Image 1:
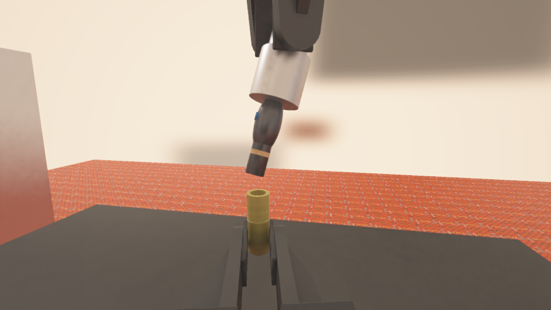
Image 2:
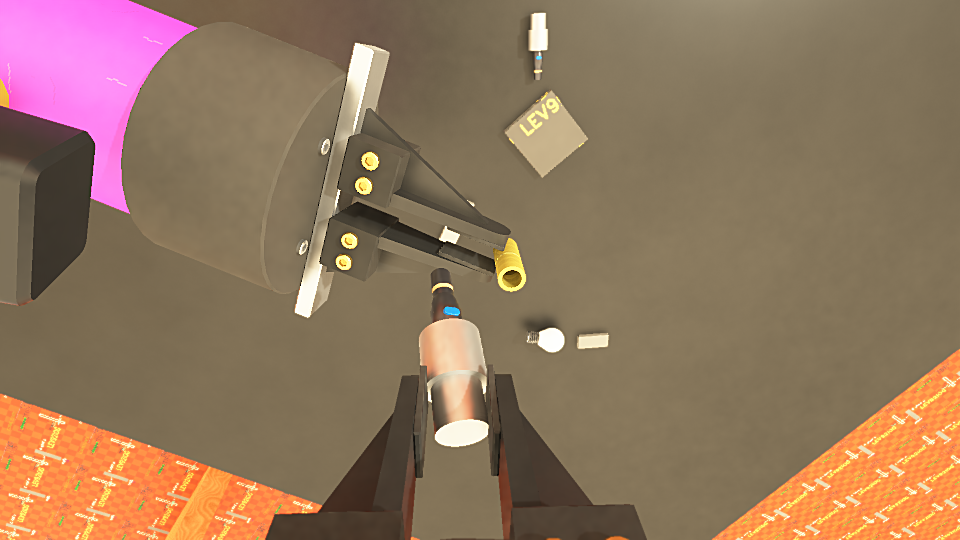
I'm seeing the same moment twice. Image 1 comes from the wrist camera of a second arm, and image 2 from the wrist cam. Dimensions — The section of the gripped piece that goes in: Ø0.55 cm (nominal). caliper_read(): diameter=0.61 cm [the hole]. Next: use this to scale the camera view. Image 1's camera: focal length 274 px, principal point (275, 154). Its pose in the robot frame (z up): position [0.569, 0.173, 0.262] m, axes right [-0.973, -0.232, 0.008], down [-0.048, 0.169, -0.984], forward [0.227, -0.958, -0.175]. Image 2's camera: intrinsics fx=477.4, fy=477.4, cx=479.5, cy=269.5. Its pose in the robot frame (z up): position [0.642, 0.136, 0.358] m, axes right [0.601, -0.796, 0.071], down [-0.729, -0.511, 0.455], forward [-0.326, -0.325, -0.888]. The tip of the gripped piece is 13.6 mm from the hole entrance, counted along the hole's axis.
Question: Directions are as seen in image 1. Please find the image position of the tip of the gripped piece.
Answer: (254, 174)
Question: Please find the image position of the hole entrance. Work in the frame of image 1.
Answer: (258, 192)
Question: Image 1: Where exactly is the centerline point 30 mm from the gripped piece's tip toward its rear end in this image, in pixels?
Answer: (281, 73)
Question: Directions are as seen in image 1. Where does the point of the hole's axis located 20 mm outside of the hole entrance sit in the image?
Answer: (257, 139)
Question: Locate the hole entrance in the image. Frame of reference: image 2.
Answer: (512, 279)
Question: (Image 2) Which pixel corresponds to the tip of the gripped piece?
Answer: (440, 274)
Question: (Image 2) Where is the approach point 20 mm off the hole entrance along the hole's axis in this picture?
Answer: (519, 312)
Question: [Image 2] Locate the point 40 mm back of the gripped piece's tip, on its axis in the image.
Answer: (459, 407)
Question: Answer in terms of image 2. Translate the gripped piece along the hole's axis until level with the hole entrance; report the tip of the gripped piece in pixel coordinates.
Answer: (441, 254)
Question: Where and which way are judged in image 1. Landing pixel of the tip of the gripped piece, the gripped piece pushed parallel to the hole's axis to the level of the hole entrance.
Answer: (254, 219)
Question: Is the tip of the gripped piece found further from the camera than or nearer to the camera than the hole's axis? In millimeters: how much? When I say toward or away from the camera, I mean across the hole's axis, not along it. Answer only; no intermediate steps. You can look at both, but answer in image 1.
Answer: Nearer, 23.0 mm
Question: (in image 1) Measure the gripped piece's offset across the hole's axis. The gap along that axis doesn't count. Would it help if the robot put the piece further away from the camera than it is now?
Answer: Yes
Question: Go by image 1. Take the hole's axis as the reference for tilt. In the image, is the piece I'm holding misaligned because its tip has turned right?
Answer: No
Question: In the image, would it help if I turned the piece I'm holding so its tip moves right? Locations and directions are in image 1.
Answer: Yes
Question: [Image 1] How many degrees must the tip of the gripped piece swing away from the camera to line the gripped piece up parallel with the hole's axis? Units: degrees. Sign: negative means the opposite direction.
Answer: 13.1
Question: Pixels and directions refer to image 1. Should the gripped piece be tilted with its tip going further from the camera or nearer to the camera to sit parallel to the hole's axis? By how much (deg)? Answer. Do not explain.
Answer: Further, 13.1°
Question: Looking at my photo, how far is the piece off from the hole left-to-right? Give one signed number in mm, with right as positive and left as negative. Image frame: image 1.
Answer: -1.2 mm
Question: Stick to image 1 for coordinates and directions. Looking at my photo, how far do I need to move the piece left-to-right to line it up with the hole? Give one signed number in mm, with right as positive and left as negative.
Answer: +1.2 mm
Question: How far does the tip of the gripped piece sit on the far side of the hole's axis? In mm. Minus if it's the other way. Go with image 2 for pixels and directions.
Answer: -10.4
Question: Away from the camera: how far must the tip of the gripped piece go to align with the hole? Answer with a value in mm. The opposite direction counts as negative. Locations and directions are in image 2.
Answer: 10.4
